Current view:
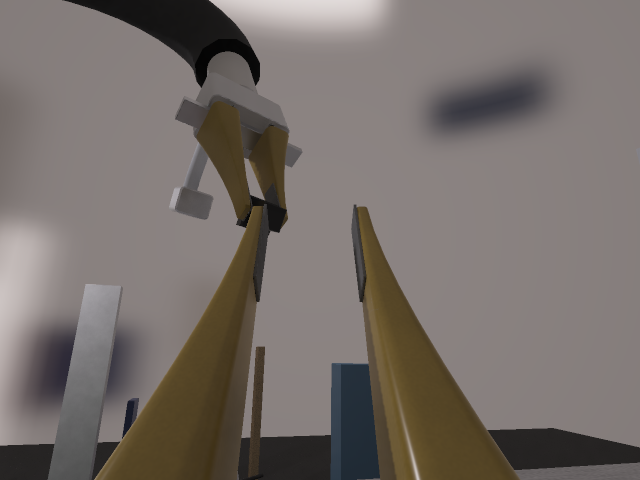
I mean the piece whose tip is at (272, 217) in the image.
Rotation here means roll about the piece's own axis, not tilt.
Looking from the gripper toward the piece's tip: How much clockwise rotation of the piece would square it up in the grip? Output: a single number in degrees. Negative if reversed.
3
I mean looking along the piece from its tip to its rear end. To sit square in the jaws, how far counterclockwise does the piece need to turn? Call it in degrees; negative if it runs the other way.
3
